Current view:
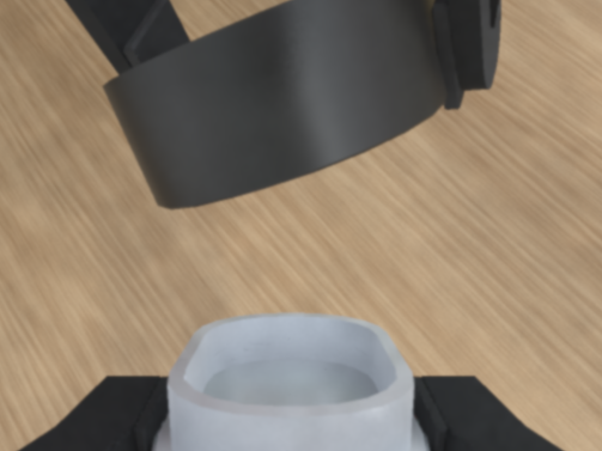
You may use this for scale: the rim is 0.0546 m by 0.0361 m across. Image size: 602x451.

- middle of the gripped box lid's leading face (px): (314, 132)
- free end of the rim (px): (290, 350)
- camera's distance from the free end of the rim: 9.3 cm
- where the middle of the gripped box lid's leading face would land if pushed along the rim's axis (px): (312, 346)
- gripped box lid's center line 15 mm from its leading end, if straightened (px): (315, 25)
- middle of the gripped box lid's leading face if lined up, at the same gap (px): (290, 131)

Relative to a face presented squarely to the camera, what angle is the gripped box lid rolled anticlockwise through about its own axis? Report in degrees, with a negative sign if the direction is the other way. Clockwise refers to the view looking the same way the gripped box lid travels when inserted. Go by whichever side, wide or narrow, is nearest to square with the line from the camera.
-17

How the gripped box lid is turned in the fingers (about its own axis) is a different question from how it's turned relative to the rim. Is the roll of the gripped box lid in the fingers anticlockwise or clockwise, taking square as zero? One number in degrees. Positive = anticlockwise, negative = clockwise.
10

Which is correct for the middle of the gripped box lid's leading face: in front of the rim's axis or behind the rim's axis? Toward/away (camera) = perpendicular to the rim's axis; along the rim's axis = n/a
behind

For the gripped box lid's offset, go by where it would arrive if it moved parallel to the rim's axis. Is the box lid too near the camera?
No

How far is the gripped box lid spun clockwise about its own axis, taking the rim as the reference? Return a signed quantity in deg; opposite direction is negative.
19

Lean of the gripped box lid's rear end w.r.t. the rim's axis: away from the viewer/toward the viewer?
toward

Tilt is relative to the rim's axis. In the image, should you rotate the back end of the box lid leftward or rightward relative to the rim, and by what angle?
Rightward, 19°

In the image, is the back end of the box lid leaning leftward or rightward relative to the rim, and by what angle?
Leftward, 19°

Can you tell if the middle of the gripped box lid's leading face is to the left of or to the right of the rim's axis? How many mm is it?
right, 3.6 mm
